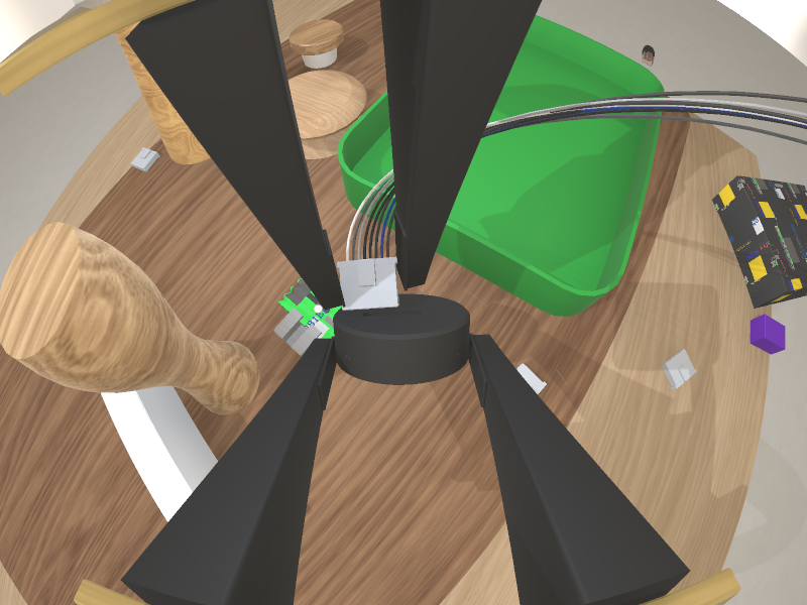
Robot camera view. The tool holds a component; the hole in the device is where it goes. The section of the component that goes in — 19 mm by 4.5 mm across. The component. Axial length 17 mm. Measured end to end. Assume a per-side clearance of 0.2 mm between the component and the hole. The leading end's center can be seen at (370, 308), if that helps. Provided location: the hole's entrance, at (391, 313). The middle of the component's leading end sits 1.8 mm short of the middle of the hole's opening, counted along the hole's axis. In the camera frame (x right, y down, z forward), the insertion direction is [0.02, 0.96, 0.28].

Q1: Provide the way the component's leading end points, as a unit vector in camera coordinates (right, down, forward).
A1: [0.07, 1.00, 0.03]
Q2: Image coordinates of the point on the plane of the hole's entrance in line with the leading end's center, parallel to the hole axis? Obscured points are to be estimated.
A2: (371, 313)
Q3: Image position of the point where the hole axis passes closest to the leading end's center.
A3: (391, 308)
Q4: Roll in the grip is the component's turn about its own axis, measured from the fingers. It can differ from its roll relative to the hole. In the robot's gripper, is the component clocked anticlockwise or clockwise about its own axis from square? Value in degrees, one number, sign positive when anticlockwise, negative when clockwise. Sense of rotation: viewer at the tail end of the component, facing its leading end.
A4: -14
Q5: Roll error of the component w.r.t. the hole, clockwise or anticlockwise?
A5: clockwise
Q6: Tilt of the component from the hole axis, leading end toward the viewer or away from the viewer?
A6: toward
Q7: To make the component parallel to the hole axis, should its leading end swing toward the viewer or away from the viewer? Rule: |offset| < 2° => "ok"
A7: away
